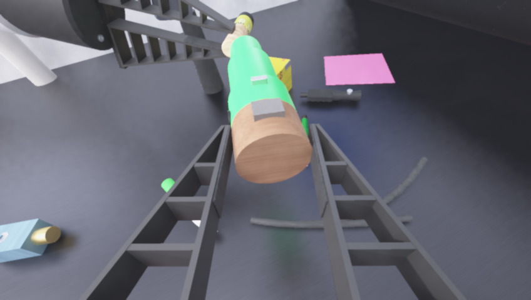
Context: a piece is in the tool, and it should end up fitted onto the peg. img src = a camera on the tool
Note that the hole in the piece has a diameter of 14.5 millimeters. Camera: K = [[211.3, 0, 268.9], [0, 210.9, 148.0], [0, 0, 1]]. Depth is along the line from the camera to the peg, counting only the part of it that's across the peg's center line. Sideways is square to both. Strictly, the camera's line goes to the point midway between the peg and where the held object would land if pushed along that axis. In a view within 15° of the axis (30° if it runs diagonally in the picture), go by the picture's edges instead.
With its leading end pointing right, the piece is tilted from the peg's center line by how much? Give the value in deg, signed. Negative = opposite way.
-15
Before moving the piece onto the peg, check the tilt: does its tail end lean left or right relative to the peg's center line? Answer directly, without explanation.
right
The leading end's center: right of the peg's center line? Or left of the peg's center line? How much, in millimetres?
right, 10.2 mm
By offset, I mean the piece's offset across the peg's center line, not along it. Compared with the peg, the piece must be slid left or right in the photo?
Left
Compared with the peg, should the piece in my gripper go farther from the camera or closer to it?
It should go farther from the camera.
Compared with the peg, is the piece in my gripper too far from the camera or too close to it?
It's too close to the camera.
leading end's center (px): (245, 52)
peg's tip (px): (230, 49)
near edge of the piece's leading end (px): (252, 37)
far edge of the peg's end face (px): (227, 56)
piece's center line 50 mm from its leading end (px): (256, 91)
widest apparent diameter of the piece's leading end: 32 px
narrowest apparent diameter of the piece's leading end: 31 px
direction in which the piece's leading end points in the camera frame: [-0.19, -0.74, 0.64]
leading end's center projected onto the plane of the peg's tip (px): (246, 49)
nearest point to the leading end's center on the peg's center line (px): (228, 52)
